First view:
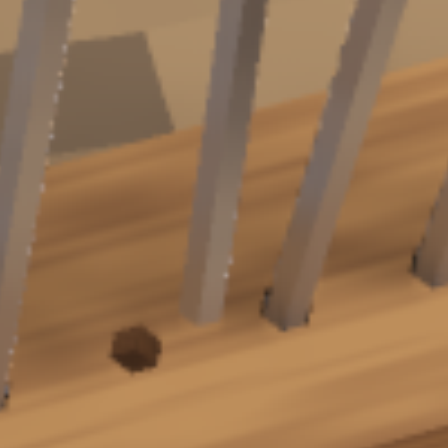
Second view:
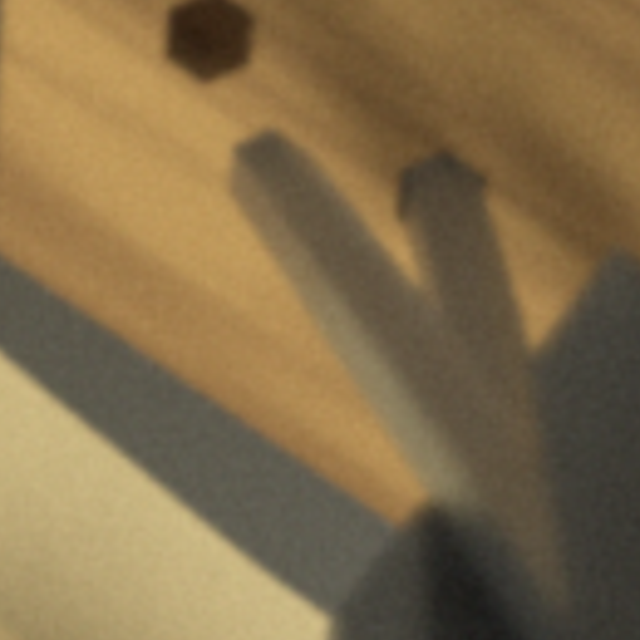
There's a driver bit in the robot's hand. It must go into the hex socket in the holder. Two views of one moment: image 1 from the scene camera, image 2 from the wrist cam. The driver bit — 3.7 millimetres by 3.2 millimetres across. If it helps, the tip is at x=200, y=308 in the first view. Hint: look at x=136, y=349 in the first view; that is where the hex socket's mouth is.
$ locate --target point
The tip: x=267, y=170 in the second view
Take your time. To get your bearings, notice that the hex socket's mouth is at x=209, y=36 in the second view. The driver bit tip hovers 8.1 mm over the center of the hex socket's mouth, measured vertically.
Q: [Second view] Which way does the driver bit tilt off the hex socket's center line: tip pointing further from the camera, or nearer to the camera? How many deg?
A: 5° further
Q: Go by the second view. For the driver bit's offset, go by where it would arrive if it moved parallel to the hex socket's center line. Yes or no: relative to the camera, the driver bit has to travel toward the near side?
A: Yes
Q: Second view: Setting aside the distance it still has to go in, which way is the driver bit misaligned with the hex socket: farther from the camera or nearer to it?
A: Farther
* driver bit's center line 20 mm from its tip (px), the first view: x=222, y=154
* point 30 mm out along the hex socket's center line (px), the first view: x=178, y=170
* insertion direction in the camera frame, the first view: [0.01, 0.41, 0.91]
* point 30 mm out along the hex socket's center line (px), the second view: x=234, y=258
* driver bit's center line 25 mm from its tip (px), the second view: x=365, y=304
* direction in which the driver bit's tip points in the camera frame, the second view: [-0.14, -0.04, 0.99]
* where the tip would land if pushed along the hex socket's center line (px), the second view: x=259, y=114
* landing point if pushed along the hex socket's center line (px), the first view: x=188, y=353
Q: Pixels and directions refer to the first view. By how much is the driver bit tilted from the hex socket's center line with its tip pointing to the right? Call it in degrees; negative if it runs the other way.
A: +4
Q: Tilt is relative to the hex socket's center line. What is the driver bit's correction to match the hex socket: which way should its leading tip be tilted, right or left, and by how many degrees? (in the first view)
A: Left, 4 degrees
